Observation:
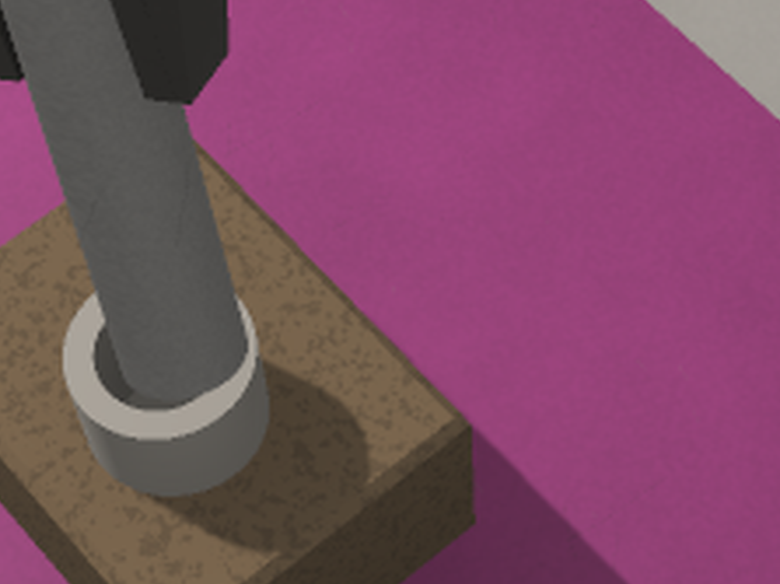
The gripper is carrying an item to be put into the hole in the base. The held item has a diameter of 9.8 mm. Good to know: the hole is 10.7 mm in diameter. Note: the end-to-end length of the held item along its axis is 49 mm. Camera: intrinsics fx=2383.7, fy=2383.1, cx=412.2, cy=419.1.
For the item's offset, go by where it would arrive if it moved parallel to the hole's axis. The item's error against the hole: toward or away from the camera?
Toward
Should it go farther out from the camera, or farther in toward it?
Farther out from the camera, 6 mm.
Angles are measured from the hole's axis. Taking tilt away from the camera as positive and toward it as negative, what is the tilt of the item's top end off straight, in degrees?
+20°
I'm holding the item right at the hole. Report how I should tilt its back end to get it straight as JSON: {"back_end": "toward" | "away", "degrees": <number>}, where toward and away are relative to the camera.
{"back_end": "toward", "degrees": 20}
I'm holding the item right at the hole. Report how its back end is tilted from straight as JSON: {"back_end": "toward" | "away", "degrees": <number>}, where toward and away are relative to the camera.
{"back_end": "away", "degrees": 20}
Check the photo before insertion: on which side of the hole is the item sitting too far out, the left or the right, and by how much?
The right, 2 mm
